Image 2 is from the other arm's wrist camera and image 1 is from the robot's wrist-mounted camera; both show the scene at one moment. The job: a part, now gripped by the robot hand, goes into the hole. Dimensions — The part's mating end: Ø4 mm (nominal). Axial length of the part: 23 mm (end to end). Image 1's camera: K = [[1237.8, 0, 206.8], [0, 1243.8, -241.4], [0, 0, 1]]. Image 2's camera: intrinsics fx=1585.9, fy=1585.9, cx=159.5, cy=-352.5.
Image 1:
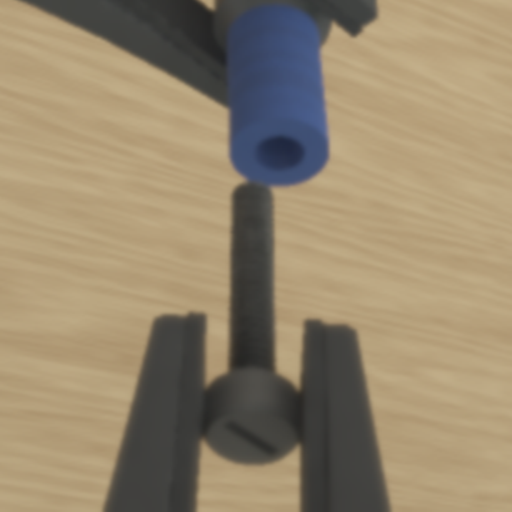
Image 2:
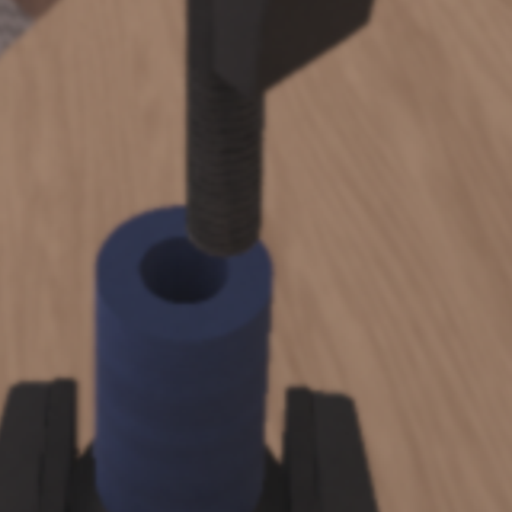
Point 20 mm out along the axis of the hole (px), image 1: (290,351)

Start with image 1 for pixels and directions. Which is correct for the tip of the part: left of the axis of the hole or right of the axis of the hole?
Left

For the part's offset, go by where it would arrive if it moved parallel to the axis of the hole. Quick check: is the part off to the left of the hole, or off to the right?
It's off to the left.
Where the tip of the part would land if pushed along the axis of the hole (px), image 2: (221,296)
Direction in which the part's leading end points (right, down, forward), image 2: [0.01, 0.89, 0.45]
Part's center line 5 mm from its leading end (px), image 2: (224,156)
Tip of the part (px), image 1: (252,194)
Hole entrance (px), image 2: (184,269)
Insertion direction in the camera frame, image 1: [0.00, -0.53, 0.85]

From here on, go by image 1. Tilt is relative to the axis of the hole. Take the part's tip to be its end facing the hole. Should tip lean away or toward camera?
toward

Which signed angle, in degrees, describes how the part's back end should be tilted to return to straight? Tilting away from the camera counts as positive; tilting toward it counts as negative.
+3°

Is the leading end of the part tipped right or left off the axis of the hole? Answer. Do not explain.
Right

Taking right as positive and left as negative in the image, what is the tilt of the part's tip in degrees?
2°
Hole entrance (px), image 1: (279,153)
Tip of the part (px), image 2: (224,229)
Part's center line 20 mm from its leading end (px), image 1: (251,398)
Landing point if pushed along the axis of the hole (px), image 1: (251,154)
